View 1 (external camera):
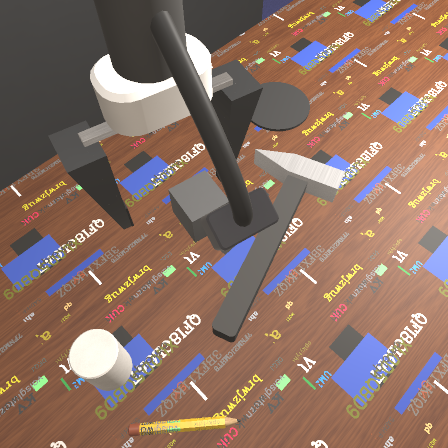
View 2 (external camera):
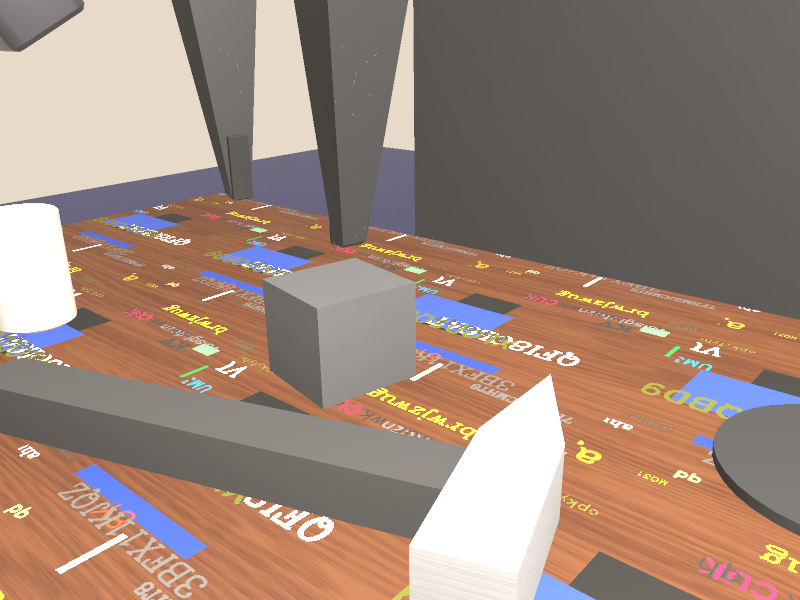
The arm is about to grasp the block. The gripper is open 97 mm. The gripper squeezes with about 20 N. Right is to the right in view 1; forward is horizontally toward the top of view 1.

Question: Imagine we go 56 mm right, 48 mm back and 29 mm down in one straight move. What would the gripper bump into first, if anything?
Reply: Nothing
